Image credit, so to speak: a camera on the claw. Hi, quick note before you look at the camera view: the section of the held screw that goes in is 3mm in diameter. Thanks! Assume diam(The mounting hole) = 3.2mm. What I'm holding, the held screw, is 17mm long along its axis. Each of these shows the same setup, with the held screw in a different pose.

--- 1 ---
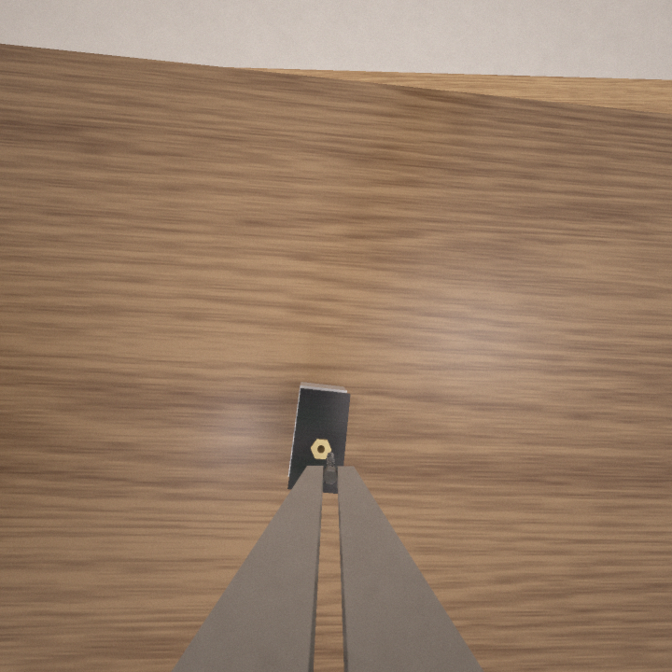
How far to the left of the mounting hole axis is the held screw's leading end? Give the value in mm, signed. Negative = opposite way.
-3.4
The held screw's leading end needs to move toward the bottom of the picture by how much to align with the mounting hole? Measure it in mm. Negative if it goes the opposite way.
-0.8
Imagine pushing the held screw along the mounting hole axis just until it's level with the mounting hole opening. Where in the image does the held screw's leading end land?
(329, 451)

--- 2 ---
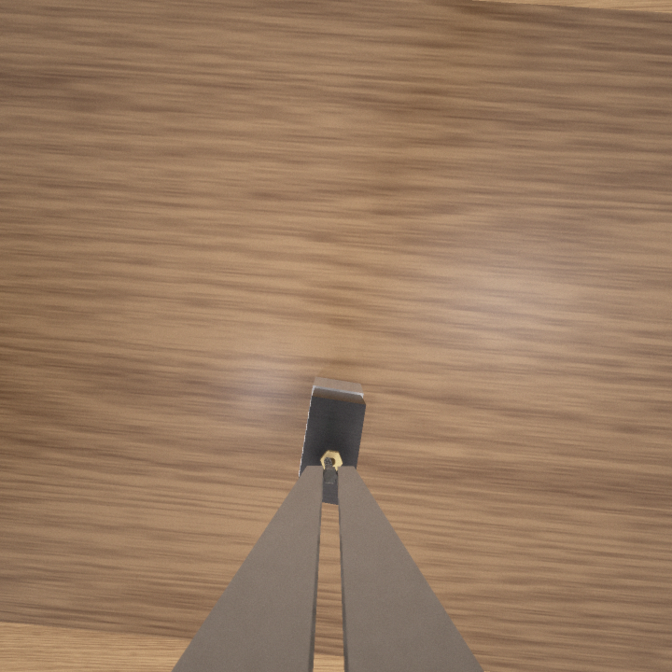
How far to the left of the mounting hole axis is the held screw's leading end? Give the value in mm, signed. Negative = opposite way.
+1.6
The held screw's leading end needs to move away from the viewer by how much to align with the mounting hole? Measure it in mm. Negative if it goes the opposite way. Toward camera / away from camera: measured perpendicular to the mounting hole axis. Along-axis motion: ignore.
+0.6
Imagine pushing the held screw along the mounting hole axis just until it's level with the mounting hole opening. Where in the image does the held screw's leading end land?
(327, 460)

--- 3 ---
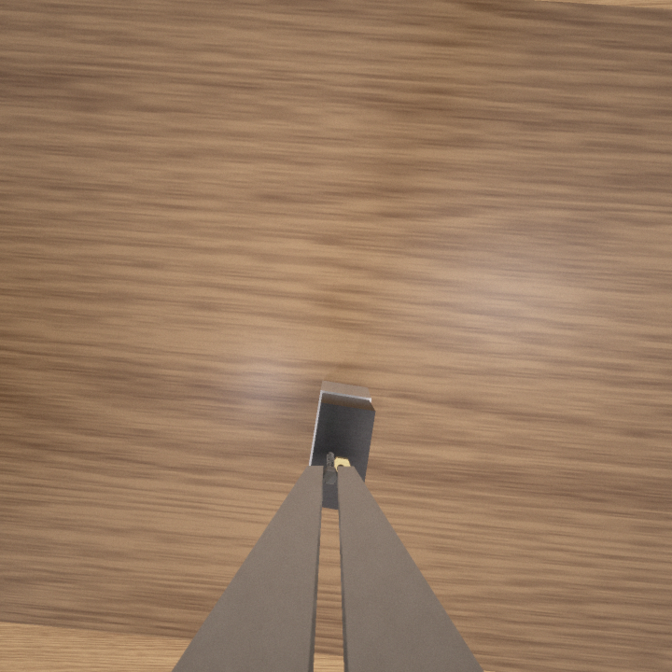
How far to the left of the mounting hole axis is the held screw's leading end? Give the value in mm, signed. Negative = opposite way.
+3.9
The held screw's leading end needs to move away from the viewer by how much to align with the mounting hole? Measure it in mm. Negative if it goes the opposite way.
+5.2
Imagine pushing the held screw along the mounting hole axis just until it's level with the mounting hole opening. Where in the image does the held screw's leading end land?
(330, 455)

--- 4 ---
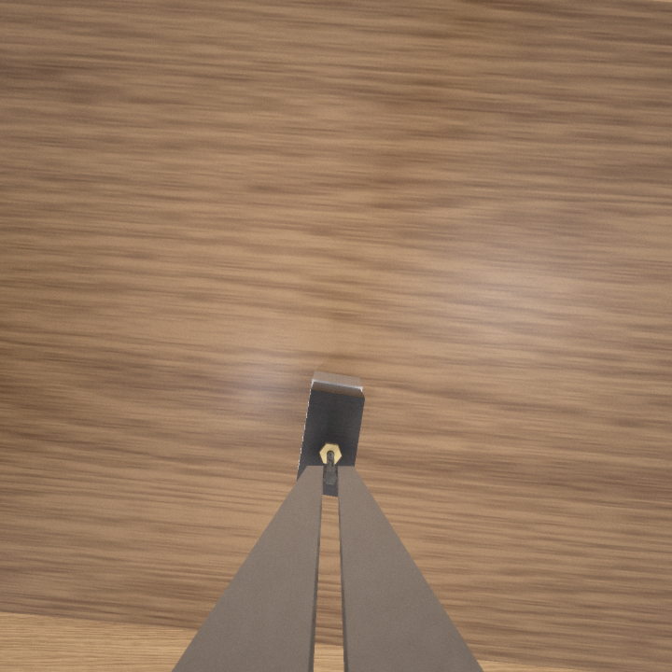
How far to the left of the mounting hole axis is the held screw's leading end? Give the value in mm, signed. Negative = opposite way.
0.0
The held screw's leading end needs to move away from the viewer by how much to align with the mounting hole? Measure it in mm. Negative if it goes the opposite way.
0.0
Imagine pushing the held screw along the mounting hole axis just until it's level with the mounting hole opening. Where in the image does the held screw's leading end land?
(330, 454)

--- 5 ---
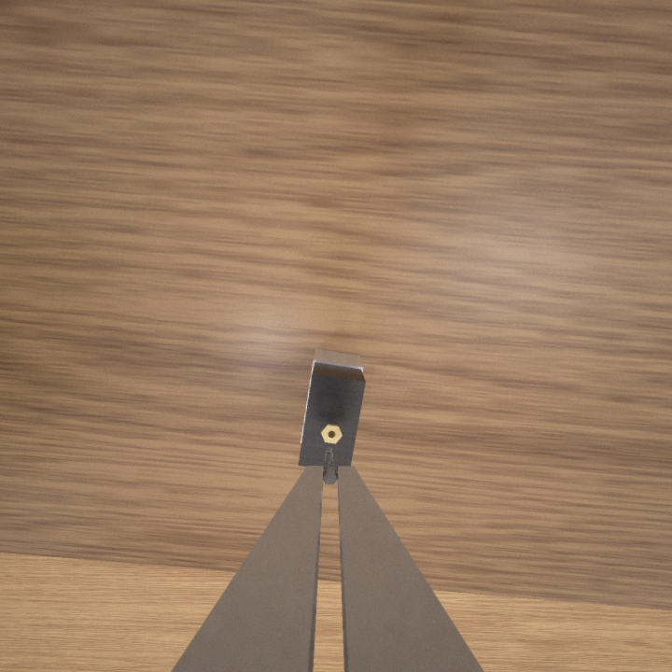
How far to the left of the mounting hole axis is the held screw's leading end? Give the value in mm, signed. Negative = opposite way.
+1.0
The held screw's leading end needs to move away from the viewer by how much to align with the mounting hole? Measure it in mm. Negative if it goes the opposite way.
-3.4
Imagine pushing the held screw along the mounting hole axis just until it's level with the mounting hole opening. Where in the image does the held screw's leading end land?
(329, 441)

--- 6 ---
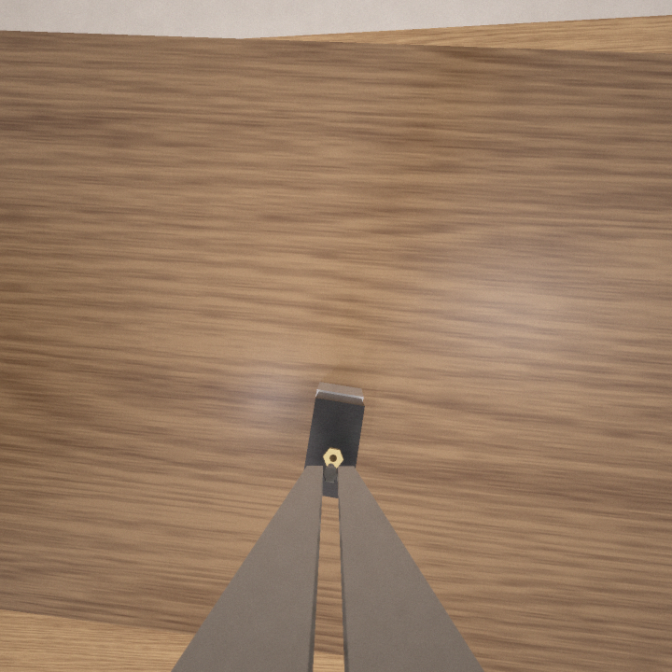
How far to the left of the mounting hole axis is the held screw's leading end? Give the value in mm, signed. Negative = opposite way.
+0.7
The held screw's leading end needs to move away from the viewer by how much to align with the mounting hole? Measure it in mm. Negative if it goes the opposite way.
+1.0
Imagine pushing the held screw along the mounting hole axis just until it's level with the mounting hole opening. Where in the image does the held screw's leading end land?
(331, 455)

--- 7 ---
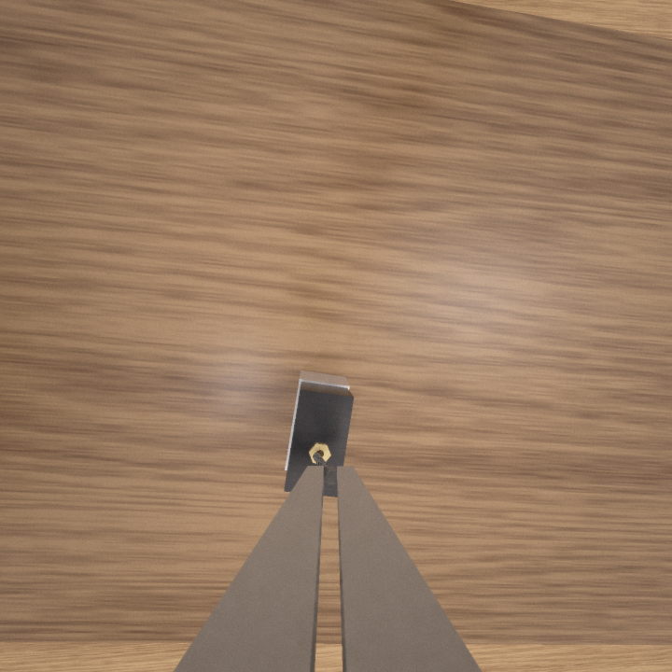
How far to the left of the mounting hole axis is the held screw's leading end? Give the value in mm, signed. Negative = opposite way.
+1.6
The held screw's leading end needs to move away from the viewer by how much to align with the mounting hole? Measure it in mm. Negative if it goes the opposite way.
+0.3
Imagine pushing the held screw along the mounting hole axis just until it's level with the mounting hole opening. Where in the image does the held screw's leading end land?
(315, 453)

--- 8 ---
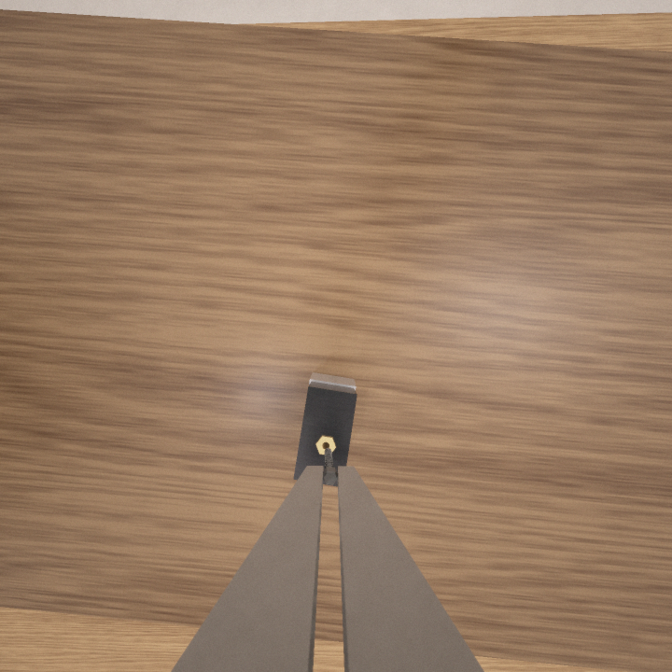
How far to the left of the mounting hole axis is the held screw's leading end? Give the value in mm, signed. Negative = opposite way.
-1.0
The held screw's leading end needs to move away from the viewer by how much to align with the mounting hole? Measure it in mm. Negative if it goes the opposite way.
+2.2
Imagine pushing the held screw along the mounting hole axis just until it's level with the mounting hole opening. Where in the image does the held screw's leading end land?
(328, 440)
